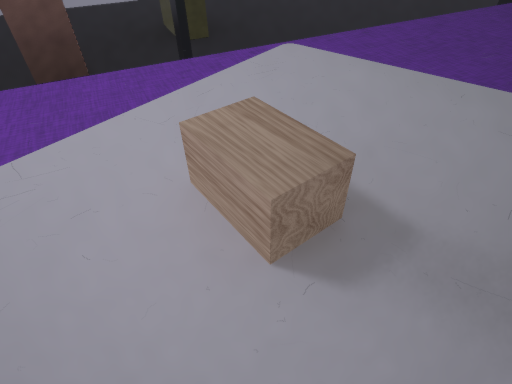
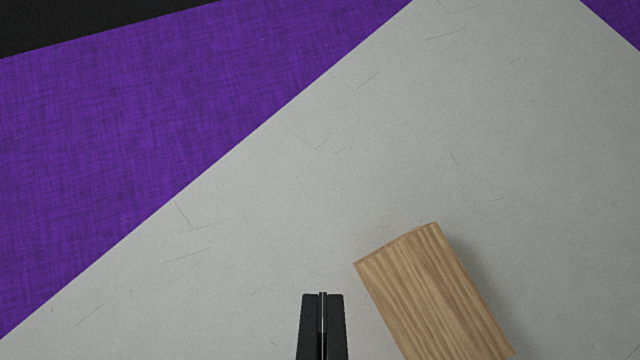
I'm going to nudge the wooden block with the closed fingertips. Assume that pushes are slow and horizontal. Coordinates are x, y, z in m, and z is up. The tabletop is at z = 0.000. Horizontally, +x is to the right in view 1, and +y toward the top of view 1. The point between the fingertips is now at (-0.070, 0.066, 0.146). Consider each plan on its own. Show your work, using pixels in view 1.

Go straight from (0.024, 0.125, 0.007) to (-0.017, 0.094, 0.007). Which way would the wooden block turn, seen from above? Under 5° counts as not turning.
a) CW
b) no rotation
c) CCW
Center of mass: (260, 170)
Path: (298, 135) to (242, 160)
Looking along the push, its line passes 0.032 m right of the center of mass.
Pushing on the right turns it counterclockwise.
Answer: c

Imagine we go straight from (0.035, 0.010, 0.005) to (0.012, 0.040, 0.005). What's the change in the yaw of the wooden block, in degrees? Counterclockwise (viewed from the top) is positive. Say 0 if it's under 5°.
Center of mass: (260, 170)
Path: (345, 264) to (292, 220)
The line of the push goes through the center of mass.
That leaves almost no lever to turn it.
Answer: 0
